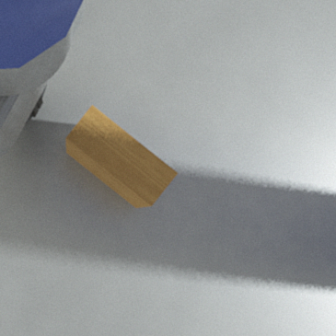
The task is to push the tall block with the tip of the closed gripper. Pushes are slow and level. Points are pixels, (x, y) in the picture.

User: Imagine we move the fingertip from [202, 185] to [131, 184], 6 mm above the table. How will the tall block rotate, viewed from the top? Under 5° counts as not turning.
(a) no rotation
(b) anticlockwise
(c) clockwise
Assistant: c
